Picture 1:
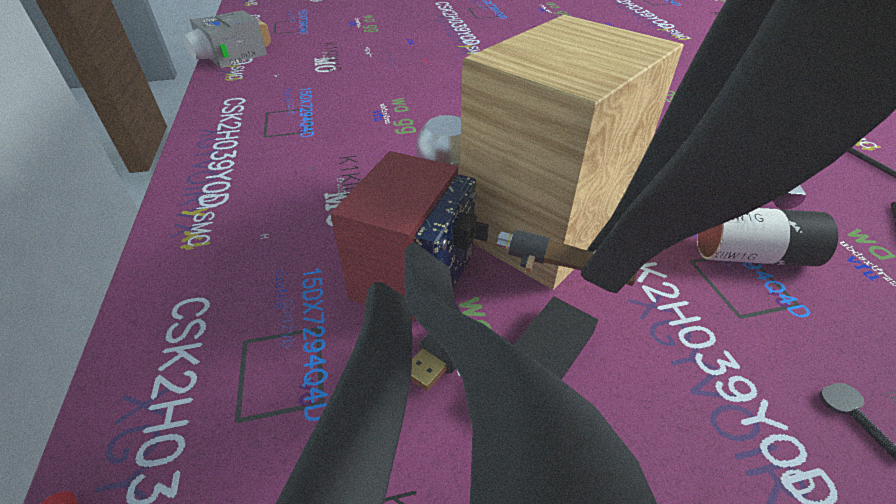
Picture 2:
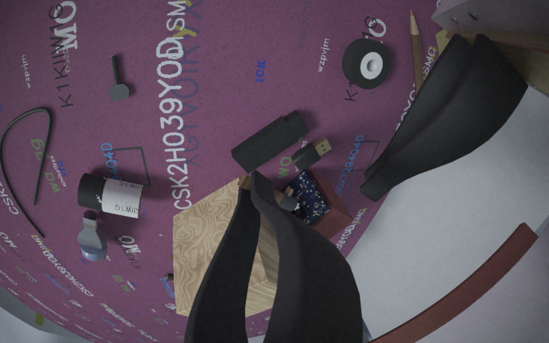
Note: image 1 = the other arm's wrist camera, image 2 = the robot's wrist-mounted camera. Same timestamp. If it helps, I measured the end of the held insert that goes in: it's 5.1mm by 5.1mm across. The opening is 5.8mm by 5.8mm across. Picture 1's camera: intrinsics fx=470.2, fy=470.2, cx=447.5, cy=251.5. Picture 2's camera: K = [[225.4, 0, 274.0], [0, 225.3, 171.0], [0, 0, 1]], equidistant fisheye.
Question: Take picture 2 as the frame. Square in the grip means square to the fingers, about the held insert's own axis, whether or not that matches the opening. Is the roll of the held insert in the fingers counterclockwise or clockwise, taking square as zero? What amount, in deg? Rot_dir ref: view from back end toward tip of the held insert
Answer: Can't tell exactly from this view: somewhere between 9.0° clockwise and 41.0° counterclockwise. A closer look or another angle would help.

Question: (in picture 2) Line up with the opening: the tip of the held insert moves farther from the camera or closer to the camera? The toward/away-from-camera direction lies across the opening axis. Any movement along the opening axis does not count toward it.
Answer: farther

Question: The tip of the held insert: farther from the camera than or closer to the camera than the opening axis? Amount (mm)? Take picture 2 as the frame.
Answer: closer, 15 mm

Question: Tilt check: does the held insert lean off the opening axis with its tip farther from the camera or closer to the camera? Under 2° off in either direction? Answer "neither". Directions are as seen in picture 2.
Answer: neither

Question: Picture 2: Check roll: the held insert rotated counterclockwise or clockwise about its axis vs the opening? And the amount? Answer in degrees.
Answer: Can't tell exactly from this view: somewhere between 15.0° counterclockwise and 65.0° counterclockwise. A closer look or another angle would help.
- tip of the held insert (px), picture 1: (499, 238)
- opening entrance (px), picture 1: (472, 233)
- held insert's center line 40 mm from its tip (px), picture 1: (610, 267)
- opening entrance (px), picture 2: (293, 210)
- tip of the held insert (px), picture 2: (296, 206)
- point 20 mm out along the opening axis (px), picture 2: (275, 202)
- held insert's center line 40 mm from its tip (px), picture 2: (253, 185)
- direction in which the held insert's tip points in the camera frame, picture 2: [0.69, 0.40, 0.60]
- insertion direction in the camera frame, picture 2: [0.69, 0.40, 0.60]
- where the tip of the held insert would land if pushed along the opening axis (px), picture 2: (308, 212)
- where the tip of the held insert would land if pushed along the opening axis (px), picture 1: (463, 229)

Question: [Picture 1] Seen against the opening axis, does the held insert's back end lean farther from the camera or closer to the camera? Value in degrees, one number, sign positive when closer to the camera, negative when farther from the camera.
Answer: -0.5

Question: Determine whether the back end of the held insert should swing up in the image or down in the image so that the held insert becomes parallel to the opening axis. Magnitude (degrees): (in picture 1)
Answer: down, 0.1°
